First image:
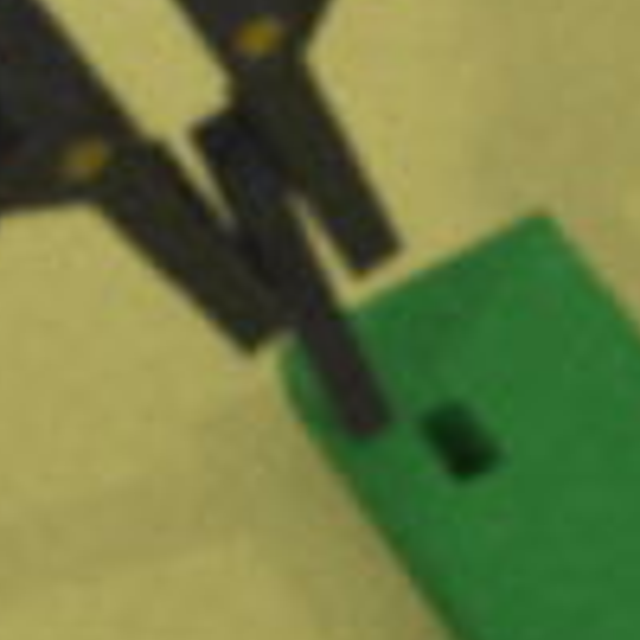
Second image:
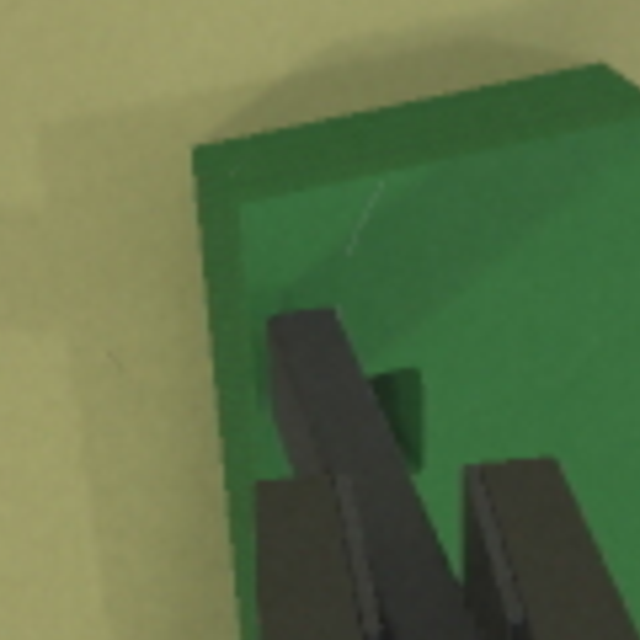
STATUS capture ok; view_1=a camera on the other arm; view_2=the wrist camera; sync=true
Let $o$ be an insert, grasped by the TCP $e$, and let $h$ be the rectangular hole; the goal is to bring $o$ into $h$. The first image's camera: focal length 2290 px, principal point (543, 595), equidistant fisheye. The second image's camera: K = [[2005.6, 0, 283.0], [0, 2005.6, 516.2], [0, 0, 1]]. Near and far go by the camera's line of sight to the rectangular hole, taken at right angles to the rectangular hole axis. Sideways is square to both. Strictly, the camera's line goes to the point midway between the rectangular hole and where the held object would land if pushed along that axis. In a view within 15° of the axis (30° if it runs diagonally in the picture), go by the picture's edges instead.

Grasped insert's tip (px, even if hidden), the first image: (358, 406)
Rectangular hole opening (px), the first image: (459, 440)
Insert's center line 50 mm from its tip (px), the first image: (257, 204)
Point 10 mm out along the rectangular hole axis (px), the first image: (455, 399)
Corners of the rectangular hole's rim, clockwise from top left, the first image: (411, 420), (459, 394), (508, 461), (459, 487)
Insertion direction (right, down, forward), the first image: [0.02, 0.47, 0.88]
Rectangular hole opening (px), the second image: (388, 427)
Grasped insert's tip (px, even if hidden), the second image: (302, 362)
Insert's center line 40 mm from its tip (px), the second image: (401, 608)
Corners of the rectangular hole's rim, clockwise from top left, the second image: (349, 381), (421, 363), (425, 472), (356, 489)
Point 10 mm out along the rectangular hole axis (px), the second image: (429, 477)
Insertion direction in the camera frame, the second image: [-0.34, -0.51, 0.79]
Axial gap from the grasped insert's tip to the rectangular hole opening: 2.2 mm
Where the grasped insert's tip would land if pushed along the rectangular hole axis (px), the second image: (294, 352)
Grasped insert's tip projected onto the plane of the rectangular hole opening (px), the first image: (359, 414)
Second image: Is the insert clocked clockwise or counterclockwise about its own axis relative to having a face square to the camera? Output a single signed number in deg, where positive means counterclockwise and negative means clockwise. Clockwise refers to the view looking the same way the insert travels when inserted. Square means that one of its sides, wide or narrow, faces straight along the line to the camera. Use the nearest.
-17
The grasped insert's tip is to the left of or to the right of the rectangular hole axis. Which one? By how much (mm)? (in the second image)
Left, 2.5 mm
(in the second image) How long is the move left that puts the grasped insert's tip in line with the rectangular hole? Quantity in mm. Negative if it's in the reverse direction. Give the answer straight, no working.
-2.5
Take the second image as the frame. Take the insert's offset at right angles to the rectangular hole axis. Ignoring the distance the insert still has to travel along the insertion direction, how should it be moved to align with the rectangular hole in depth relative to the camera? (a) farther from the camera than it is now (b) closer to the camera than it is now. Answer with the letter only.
a
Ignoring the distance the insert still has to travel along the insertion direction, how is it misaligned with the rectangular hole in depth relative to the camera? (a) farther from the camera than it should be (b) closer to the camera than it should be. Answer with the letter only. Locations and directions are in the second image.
b
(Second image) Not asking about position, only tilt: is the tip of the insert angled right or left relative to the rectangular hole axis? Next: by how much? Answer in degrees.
Right, 8°
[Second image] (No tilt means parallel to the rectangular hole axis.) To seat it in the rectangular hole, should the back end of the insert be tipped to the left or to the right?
right
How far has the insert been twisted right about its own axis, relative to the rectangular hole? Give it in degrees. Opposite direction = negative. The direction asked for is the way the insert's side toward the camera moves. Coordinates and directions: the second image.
1
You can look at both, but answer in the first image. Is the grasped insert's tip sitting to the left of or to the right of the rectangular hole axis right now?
Left
